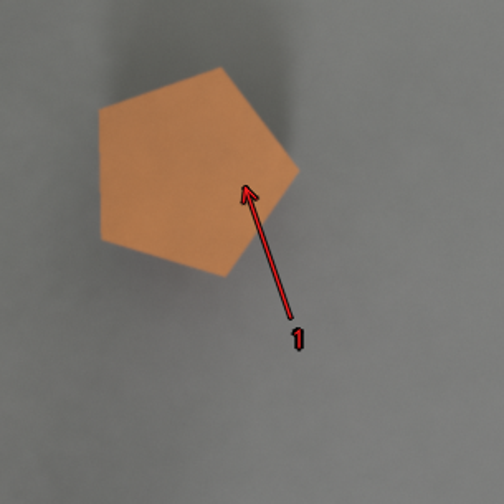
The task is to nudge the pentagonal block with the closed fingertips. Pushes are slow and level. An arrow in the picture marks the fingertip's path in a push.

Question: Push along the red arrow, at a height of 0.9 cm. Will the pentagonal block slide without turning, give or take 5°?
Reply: No.
